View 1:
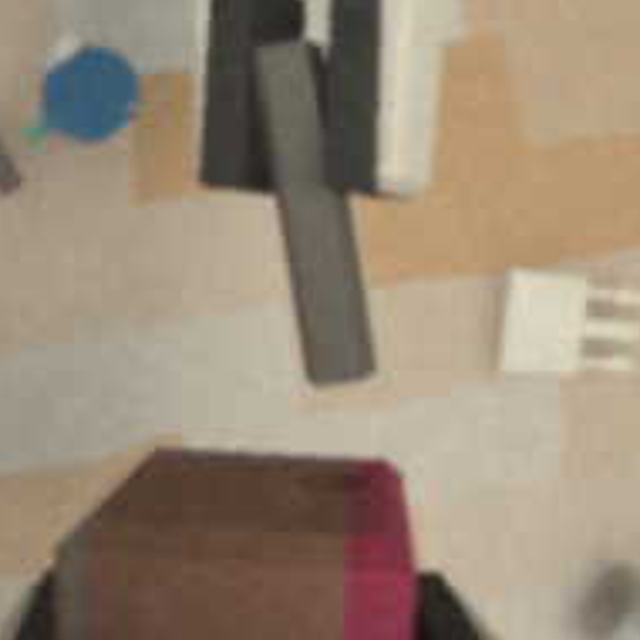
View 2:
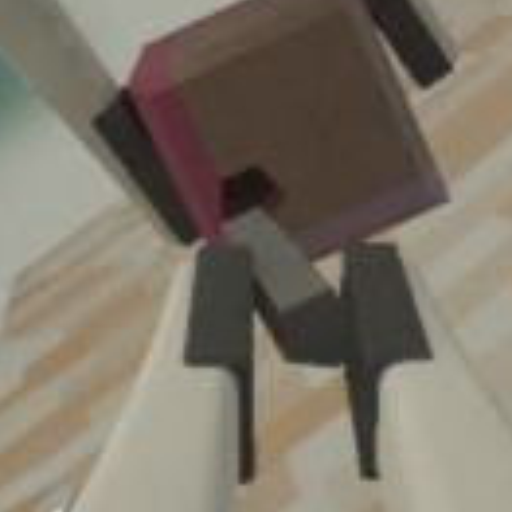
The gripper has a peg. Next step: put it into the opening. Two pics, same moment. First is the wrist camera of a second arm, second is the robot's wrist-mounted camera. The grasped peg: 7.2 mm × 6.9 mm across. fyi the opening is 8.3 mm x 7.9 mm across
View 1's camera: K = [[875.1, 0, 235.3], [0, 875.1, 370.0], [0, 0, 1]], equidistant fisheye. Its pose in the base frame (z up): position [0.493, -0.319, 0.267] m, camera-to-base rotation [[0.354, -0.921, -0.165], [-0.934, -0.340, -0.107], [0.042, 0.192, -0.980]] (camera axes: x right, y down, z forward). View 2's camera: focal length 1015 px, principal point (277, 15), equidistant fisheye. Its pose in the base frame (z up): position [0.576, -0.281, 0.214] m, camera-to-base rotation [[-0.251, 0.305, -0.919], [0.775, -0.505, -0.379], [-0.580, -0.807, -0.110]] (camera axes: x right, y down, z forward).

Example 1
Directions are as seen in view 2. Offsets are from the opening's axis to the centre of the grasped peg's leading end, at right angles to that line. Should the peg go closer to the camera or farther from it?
Closer
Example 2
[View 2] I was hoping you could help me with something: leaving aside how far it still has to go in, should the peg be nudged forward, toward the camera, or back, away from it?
forward
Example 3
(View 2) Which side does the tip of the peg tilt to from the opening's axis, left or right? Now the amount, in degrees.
9° left
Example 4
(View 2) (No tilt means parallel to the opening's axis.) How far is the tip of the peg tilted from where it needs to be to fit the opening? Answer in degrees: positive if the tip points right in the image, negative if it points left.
-9°
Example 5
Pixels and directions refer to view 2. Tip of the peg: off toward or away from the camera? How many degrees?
Away, 7°
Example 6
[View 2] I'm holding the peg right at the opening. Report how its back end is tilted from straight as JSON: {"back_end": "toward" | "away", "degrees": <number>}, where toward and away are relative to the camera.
{"back_end": "toward", "degrees": 7}
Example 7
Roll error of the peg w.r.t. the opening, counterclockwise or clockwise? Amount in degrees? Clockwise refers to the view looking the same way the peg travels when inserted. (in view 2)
1° clockwise
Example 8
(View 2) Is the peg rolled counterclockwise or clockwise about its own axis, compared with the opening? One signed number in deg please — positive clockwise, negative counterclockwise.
1
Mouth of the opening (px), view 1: (331, 480)
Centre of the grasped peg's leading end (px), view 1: (341, 377)
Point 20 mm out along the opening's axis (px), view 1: (338, 278)
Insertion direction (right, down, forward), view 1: [-0.02, 0.99, 0.15]
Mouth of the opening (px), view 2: (249, 198)
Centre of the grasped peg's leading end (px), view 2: (252, 239)
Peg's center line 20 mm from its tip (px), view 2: (288, 288)
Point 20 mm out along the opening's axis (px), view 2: (253, 261)
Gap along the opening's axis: 10.2 mm
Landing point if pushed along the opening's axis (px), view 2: (250, 209)
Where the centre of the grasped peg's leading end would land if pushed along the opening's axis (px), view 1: (336, 477)
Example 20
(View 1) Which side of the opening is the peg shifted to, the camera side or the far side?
The far side, 1.3 mm.
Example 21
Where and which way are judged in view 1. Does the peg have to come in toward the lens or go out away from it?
in
